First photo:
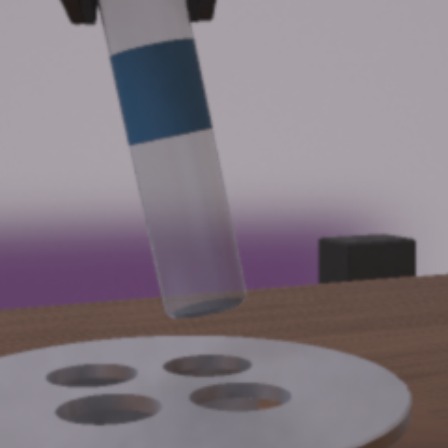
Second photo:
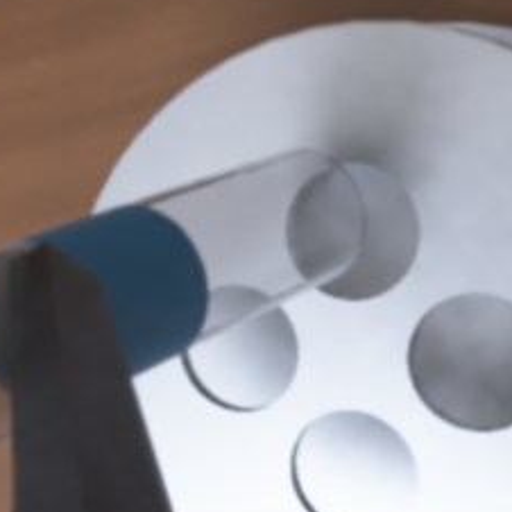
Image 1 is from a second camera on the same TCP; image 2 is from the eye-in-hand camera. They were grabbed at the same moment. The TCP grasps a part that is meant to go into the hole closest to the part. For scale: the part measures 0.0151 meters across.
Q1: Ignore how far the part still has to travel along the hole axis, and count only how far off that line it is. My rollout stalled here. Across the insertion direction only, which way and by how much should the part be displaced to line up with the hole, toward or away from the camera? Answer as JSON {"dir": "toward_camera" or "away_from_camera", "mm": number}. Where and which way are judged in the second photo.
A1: {"dir": "toward_camera", "mm": 0.6}
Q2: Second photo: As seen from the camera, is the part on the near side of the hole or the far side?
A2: far
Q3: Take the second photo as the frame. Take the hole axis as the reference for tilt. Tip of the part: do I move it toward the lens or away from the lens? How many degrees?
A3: Away from the lens, 10°
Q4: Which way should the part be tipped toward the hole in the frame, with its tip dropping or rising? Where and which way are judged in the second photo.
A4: dropping
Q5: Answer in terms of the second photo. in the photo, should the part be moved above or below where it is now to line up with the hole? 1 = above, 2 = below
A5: 2
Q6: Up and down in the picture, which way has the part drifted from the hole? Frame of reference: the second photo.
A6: Up
